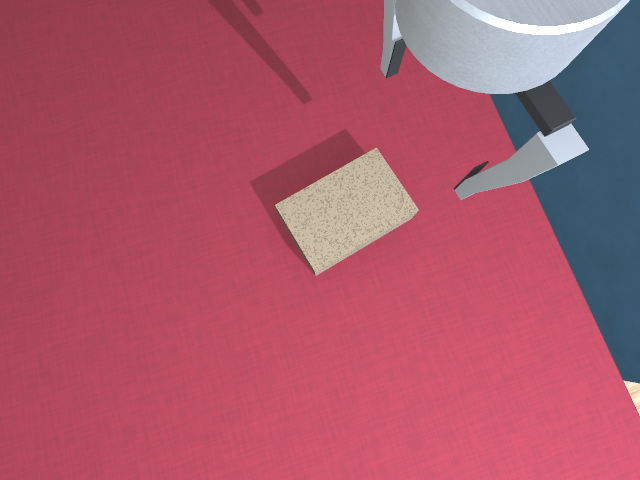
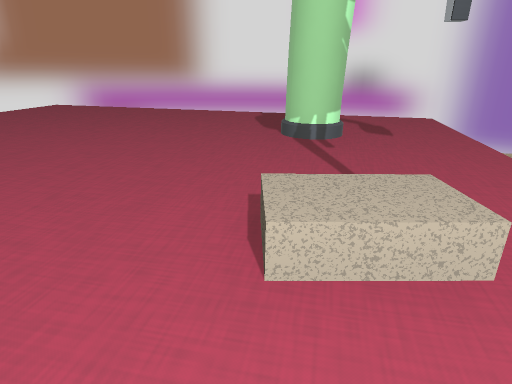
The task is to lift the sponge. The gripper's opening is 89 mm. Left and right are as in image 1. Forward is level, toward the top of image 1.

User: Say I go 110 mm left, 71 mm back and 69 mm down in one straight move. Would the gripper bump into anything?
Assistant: No.
